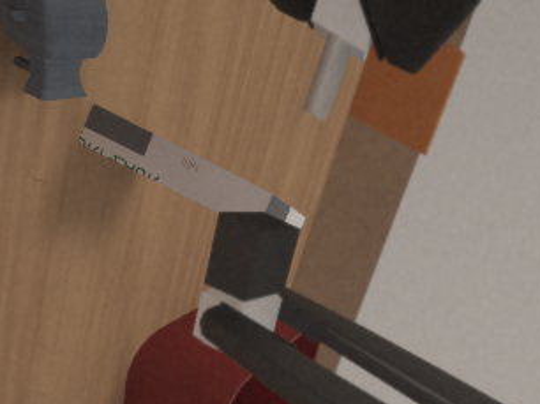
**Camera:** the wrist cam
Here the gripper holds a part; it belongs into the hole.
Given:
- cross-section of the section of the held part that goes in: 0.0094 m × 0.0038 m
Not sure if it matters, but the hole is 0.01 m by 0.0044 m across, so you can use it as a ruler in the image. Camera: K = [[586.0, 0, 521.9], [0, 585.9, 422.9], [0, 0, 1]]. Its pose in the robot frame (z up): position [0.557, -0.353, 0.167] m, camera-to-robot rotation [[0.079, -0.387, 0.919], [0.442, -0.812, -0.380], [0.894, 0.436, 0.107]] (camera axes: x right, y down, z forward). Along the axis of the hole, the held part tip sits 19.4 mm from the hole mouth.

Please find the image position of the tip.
(313, 115)
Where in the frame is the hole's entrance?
(262, 220)
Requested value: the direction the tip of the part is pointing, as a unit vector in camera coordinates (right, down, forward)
[-0.45, 0.85, 0.28]
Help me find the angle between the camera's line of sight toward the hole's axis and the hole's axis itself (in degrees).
77°
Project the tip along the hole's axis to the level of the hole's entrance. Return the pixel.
(284, 229)
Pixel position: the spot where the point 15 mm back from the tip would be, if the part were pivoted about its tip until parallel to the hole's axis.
(339, 15)
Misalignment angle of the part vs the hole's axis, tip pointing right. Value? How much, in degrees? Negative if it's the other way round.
-5
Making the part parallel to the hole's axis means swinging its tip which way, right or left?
right
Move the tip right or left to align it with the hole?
left
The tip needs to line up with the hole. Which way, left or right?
left
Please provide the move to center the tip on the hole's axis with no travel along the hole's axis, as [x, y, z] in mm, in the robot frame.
[-0.8, -0.2, -3.7]
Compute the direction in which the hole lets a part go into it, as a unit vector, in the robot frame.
[-0.02, -1.00, 0.05]
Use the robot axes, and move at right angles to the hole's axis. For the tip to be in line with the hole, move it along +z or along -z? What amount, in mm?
-z, 4 mm
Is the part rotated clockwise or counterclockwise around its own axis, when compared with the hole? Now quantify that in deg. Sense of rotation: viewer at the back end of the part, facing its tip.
counterclockwise, 22°
